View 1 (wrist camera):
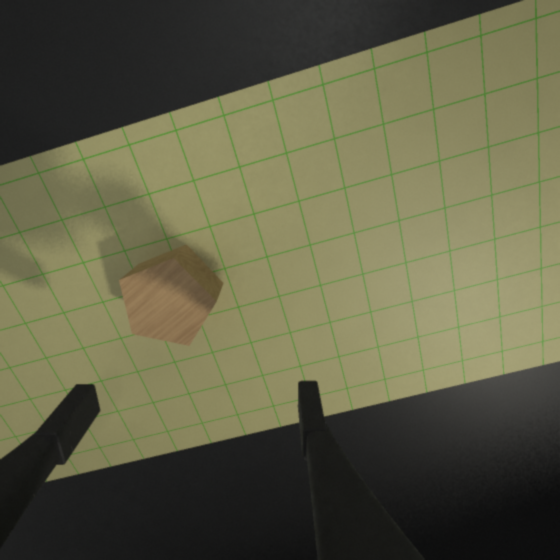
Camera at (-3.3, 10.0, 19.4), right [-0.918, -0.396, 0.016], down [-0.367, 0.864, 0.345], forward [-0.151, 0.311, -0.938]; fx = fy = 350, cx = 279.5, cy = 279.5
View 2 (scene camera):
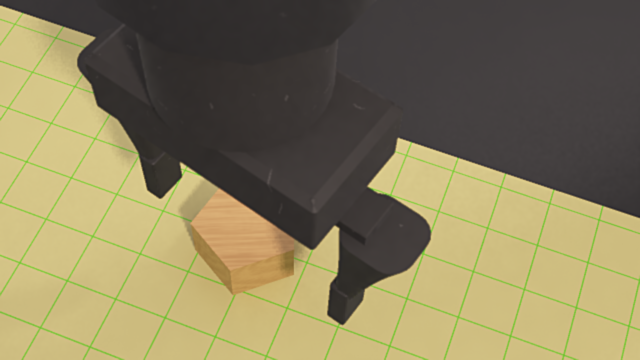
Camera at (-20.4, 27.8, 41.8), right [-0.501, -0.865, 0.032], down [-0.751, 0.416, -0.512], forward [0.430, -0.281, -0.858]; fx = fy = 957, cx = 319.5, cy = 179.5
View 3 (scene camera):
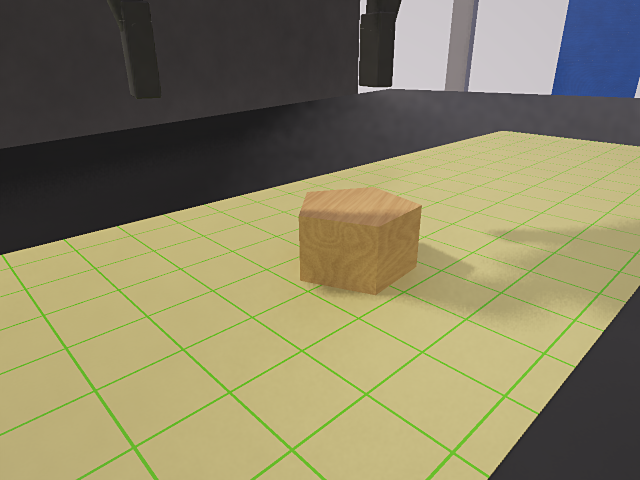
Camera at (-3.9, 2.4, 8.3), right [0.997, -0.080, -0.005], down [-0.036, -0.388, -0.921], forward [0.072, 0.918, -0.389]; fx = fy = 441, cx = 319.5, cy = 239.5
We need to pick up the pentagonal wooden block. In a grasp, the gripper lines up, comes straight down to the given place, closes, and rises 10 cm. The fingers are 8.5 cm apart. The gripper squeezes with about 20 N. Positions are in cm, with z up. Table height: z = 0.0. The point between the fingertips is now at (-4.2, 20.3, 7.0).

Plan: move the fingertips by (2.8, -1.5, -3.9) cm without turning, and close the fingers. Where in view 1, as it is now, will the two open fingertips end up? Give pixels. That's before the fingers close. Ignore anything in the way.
(86, 306) and (255, 304)

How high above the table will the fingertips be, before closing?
3.1 cm

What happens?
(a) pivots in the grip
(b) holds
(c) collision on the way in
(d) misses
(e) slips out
d

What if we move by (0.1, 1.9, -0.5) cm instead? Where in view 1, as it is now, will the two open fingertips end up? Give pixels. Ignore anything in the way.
(92, 421) and (278, 418)

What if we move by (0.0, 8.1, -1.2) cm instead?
(73, 498) and (233, 495)

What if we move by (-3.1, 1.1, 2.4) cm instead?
(142, 483) and (361, 479)

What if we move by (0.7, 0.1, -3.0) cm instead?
(111, 355) and (280, 352)
